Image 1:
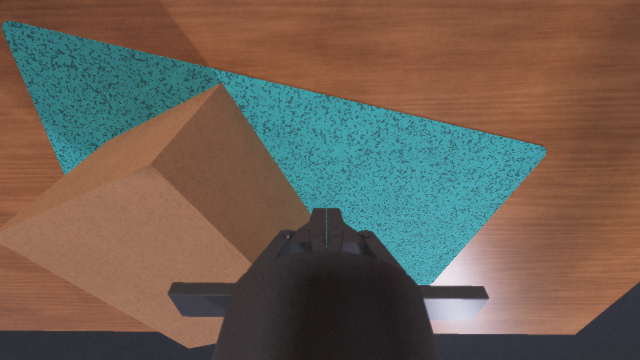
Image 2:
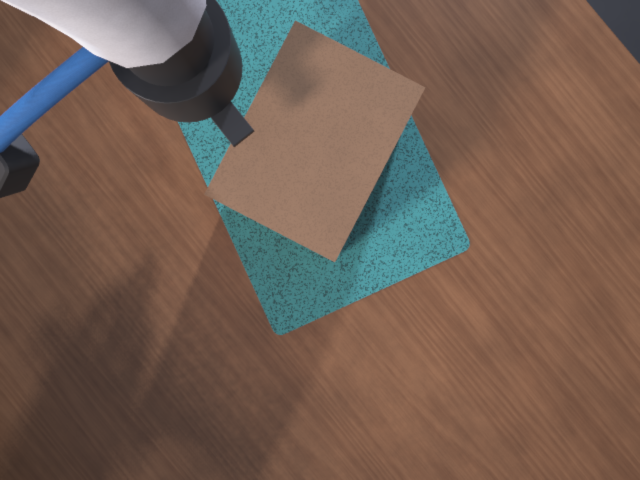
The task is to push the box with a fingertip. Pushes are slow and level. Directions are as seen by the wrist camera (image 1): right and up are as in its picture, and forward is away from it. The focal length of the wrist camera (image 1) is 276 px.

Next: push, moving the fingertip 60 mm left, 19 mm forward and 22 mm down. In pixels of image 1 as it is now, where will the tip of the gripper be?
(234, 245)

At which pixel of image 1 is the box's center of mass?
(203, 228)

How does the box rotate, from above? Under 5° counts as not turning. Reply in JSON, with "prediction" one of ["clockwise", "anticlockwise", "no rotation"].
{"prediction": "no rotation"}
